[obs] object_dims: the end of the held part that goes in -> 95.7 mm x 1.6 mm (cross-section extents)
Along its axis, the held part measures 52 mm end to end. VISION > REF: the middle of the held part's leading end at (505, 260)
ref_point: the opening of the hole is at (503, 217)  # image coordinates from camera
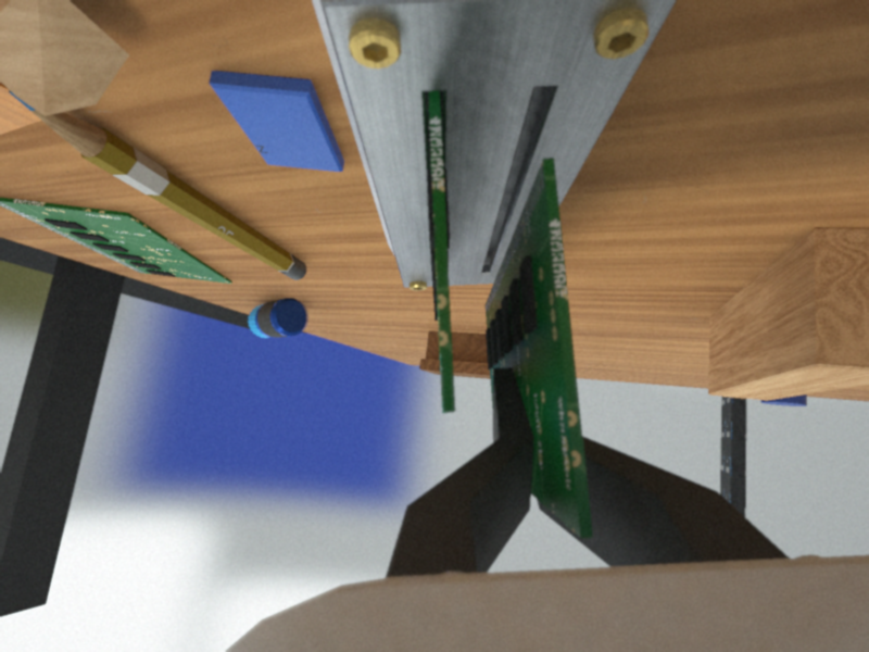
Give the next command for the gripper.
It's lined up and straight, so slide it straight in.
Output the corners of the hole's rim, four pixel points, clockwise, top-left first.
(534, 94), (552, 93), (490, 272), (482, 272)
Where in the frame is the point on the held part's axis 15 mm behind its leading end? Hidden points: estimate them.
(510, 321)
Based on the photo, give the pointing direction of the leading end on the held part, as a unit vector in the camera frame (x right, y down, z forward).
[-0.05, -0.98, 0.18]
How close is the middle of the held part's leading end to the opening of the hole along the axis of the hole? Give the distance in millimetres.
10.6 mm
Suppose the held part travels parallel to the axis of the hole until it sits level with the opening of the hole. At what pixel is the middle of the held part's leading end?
(502, 218)
